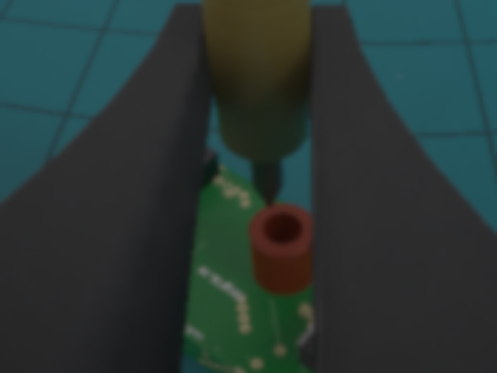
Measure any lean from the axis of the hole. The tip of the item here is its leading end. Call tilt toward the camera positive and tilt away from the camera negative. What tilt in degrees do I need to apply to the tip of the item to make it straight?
+4°
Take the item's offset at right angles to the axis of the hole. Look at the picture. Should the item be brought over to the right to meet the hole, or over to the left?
right
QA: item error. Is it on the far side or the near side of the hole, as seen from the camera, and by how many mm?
Far side, 1.5 mm
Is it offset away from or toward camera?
Away
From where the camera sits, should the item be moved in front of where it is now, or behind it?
in front
